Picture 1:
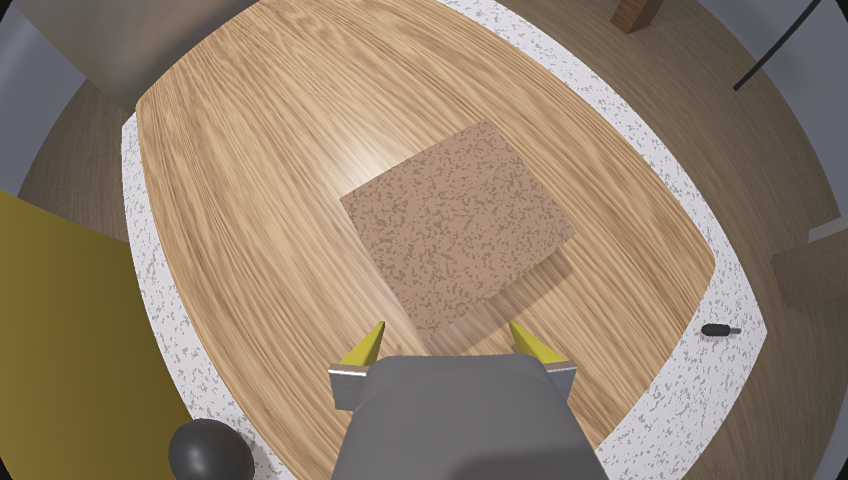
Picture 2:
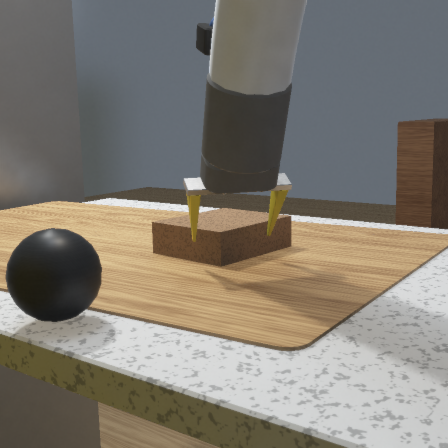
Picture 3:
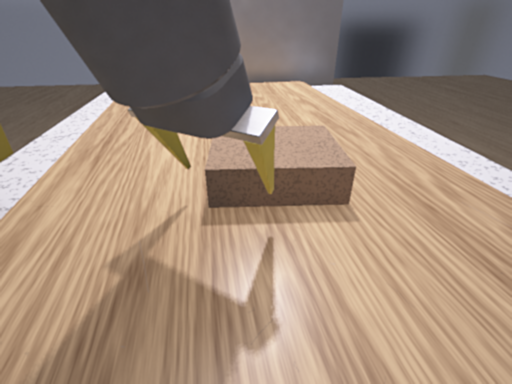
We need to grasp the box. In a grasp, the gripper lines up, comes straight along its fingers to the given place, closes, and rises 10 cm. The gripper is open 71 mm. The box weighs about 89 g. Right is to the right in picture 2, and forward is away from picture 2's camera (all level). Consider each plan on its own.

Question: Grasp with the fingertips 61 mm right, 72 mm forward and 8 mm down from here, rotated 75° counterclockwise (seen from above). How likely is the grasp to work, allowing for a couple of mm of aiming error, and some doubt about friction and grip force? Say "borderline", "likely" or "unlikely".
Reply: unlikely

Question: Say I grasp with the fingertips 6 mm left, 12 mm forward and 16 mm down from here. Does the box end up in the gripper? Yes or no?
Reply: No

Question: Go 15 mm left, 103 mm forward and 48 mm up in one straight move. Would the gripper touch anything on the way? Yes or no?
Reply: No
